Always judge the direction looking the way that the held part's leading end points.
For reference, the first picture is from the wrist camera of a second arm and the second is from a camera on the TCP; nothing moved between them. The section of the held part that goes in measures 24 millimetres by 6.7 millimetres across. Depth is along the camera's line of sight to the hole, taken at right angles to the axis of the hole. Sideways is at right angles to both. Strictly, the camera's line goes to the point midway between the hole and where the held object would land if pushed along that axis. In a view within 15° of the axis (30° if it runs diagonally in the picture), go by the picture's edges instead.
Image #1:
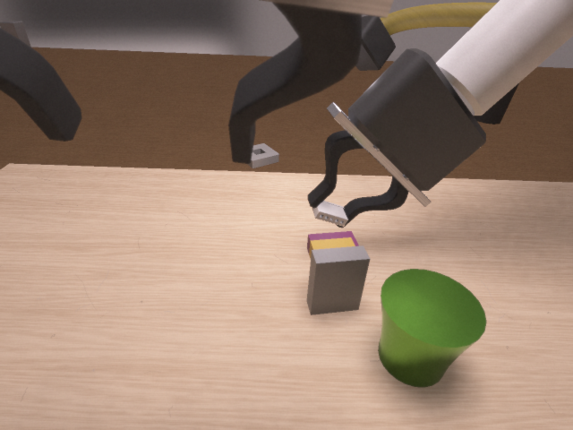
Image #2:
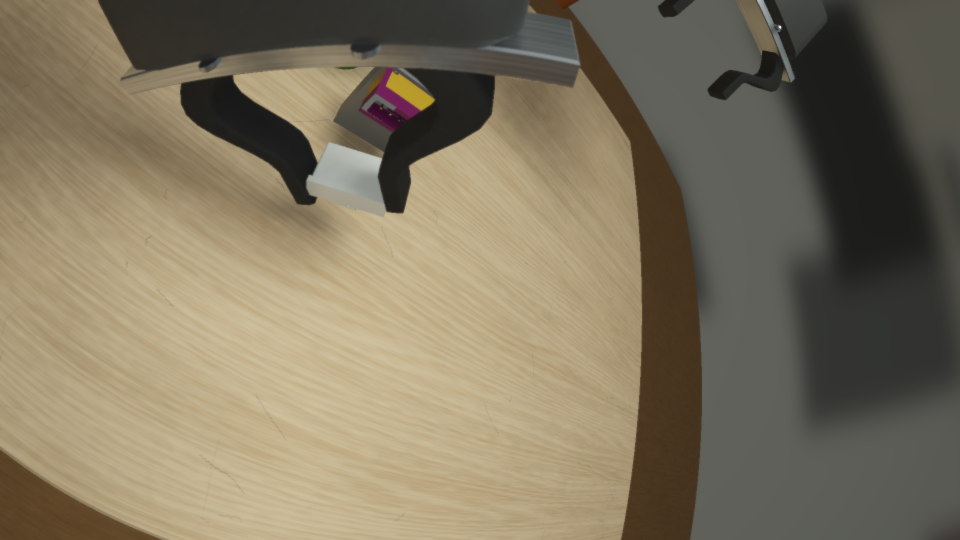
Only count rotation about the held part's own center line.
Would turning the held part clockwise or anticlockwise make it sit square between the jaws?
Anticlockwise

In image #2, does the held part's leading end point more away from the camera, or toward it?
Away

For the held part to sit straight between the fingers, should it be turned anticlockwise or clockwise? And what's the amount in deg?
20 degrees anticlockwise
